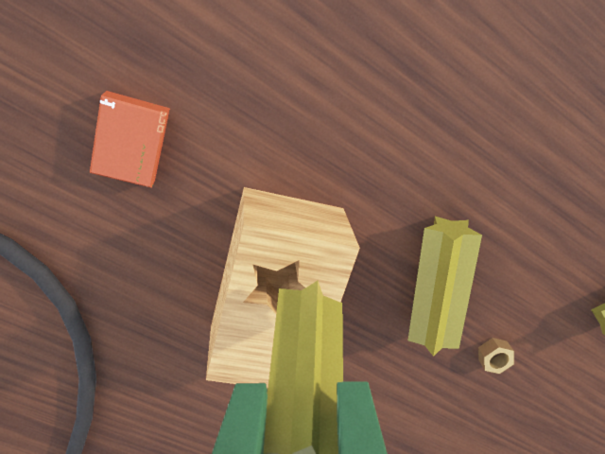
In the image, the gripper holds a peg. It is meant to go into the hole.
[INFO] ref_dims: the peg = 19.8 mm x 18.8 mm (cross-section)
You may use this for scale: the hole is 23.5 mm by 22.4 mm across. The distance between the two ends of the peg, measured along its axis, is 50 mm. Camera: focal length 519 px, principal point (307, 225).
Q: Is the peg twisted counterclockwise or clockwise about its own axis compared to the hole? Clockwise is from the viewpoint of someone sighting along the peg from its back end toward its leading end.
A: counterclockwise
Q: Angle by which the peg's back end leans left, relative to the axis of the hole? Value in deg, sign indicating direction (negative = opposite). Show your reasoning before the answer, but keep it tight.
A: Leading end at (308, 302)
30 mm back along its center line: (303, 389)
If it were straight, that would be at (320, 370)
The difference has a component of 20.1 px left
At about 3.89 px/mm, that's 20.1 / 3.89 = 5.2 mm
Its back end leans asin(5.2 / 30) = 10° that way, so its leading end points right
So: 10
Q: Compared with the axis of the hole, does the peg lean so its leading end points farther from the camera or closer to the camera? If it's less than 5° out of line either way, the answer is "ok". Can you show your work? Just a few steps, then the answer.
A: If it were straight, the peg would be seen about 35° from end-on
It's seen about 49° from end-on
Its back end leans 49 - 35 = 14° farther from the camera, so its leading end points closer to the camera
So: closer
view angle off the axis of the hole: 33°
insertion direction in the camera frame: [-0.11, -0.44, 0.89]
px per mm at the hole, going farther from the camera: 2.6
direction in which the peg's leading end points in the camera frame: [0.04, -0.65, 0.76]
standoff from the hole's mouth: 8.8 mm
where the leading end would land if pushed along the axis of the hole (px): (305, 286)
